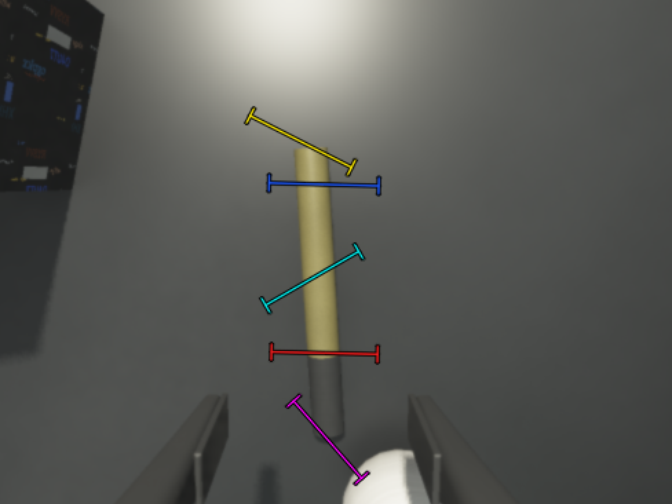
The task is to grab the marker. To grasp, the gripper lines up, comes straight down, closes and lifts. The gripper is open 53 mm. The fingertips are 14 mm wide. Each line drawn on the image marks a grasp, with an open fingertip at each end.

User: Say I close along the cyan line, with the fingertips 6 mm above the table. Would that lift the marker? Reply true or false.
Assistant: true
